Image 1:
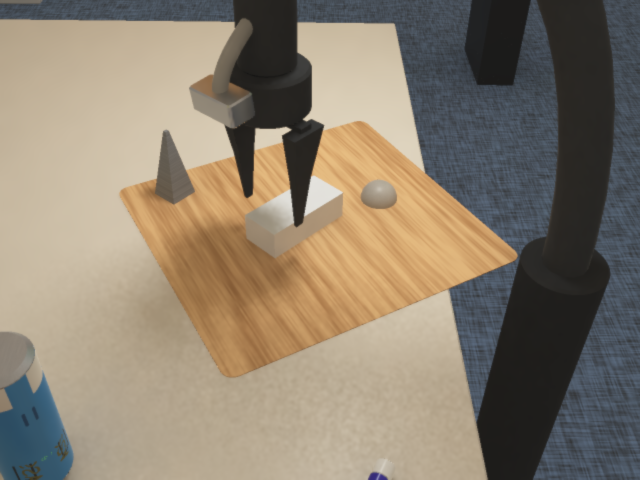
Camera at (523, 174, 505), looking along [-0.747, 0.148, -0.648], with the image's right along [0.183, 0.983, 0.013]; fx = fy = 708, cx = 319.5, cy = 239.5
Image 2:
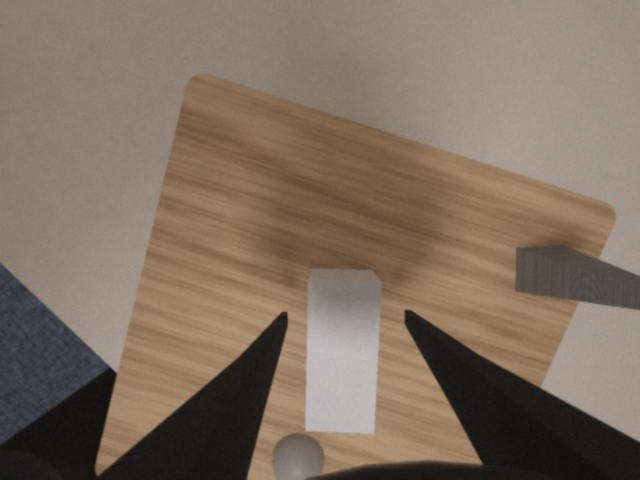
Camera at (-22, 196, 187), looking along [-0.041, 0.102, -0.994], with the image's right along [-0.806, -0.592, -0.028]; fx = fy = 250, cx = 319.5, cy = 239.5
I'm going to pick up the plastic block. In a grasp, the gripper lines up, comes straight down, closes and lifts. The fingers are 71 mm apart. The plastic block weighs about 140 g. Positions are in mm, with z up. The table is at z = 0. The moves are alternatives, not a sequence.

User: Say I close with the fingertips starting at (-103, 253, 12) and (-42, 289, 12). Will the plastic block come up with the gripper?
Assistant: No.

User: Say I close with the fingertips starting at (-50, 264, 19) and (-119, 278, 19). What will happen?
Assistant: A finger hits the plastic block on the way in.

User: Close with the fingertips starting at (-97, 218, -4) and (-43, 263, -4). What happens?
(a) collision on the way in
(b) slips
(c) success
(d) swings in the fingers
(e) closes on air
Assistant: a
